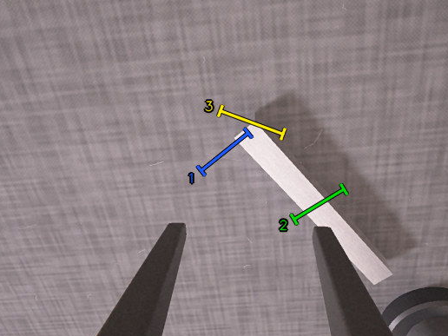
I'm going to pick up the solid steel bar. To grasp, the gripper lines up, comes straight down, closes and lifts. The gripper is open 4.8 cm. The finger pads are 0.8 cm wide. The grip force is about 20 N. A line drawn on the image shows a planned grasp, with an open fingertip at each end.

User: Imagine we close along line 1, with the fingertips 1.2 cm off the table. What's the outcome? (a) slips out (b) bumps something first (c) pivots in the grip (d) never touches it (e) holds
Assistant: b
